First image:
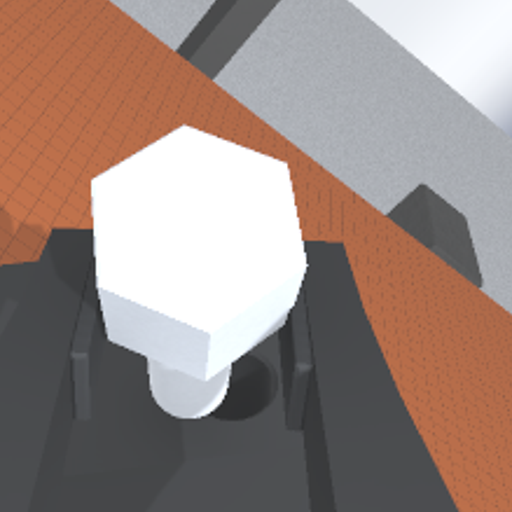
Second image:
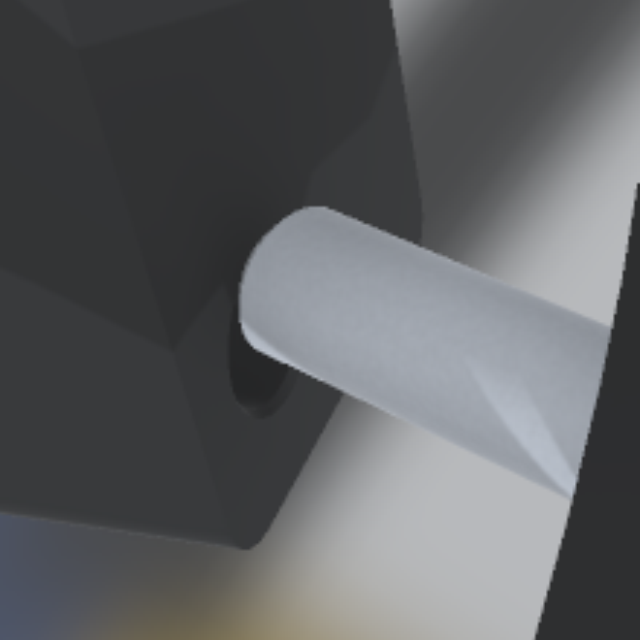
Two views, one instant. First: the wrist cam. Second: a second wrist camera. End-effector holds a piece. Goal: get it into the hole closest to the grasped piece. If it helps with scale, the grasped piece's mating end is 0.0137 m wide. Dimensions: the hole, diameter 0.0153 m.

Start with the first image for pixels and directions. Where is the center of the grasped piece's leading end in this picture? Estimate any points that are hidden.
(188, 382)
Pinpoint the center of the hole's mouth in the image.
(231, 381)
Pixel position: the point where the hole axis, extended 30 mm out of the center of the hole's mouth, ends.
(227, 266)
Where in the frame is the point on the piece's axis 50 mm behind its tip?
(194, 262)
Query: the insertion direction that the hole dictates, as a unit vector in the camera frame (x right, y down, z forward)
[0.04, 0.75, 0.66]
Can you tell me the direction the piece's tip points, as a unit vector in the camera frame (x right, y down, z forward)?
[-0.03, 0.49, 0.87]
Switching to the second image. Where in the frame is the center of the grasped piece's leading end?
(283, 274)
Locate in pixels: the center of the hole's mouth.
(272, 327)
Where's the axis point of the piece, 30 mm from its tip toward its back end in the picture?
(567, 401)
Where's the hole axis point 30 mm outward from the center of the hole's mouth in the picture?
(589, 367)
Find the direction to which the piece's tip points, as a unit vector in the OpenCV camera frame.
[-0.86, -0.34, 0.37]
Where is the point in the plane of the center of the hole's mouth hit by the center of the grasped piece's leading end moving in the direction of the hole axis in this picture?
(249, 270)
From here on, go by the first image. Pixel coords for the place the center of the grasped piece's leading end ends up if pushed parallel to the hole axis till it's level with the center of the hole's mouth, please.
(189, 393)
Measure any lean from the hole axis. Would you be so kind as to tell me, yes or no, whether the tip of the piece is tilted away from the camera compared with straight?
Yes
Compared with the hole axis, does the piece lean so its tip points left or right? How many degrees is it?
Left, 3 degrees
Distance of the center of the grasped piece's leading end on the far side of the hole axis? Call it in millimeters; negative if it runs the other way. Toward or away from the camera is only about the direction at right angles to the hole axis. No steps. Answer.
-2
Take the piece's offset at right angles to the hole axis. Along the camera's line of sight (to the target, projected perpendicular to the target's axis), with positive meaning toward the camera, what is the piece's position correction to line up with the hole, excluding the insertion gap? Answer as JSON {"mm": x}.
{"mm": -2}
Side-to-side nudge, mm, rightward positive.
8 mm
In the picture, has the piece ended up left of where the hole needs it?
Yes
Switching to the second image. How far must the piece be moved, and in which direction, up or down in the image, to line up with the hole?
5 mm down
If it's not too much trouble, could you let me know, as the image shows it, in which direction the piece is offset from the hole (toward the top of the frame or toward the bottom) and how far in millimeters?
Toward the top of the frame, 5 mm
